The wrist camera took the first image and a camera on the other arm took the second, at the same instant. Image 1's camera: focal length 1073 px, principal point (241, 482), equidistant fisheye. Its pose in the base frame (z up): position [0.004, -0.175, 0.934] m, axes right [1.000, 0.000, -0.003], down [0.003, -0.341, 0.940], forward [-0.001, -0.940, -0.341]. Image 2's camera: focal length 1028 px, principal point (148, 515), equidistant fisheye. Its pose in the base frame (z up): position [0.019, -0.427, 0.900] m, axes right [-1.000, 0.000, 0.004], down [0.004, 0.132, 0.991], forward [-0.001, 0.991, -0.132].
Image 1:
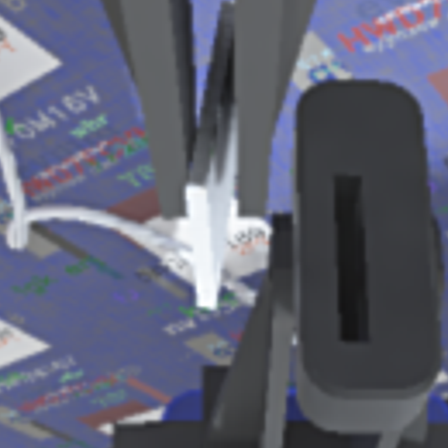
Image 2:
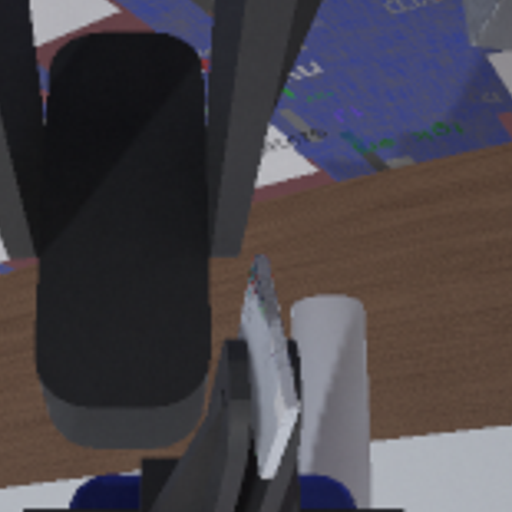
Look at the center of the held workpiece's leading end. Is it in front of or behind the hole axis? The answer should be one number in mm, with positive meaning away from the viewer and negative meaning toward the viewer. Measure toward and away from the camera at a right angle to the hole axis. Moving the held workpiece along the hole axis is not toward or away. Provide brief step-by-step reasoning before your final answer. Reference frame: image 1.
Image 1: leading end at (221, 224), hole at (351, 255)
Image 2: leading end at (275, 329), hole at (145, 296)
Let g be the gap along the axis, d the offset away from image 1's camera, and s the offset to the right in image 1
s ≈ -17.8 mm
In image 1 it looks 0.5 mm out along the axis: 0.45 g + 0.89 d + 0.12 s = 0.5
In image 2 it looks 4.4 mm out along the axis: 0.43 g - 0.9 d + 0.08 s = 4.4
Solving: g = 9.6 mm, d = -1.9 mm
So: -1.9
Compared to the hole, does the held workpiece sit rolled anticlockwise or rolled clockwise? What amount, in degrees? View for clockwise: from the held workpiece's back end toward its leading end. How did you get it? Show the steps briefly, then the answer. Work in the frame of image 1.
Across its leading end, its midline runs from (213, 223) to (229, 225)
Matched to the hole, that would run from (212, 224) to (229, 223)
So it's rolled about 8° clockwise
So: 8° clockwise
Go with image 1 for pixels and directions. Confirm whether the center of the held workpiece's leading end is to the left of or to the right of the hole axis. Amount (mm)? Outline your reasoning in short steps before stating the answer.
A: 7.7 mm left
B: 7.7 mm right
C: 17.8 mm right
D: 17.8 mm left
Leading end at (221, 224), hole at (351, 255)
Gap along the axis ≈ 9.6 mm
Pushed straight in, it lands at (222, 255)
Its miss has a component of 128.5 px to the left
Scale that way ≈ 7.23 px/mm
Offset = 128.5 / 7.23 = 17.8 mm
So: D
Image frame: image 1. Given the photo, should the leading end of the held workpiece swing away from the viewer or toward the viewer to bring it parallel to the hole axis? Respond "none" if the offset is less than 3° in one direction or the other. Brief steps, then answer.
Leading end at (221, 224)
30 mm back along its center line: (214, 98)
If it were straight, that would be at (216, 93)
The difference has a component of 4.7 px toward the viewer
At about 7.73 px/mm, that's 4.7 / 7.73 = 0.6 mm
Its back end leans asin(0.6 / 30) = 1° that way, so its leading end points away from the viewer
So: none
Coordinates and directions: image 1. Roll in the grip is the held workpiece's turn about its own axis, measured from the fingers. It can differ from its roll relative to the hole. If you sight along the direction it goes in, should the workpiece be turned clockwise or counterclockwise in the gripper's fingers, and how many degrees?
Counterclockwise, 8 degrees
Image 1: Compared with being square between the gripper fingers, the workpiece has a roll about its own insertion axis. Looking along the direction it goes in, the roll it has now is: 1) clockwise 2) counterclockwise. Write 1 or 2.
1
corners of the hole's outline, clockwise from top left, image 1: (333, 174), (361, 175), (369, 342), (339, 341)
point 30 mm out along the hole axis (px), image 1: (375, 141)
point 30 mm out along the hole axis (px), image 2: (146, 380)
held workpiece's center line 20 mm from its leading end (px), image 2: (261, 383)
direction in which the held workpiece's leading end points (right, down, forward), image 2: [0.00, -0.25, -0.97]
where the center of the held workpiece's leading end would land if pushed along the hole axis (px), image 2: (284, 299)
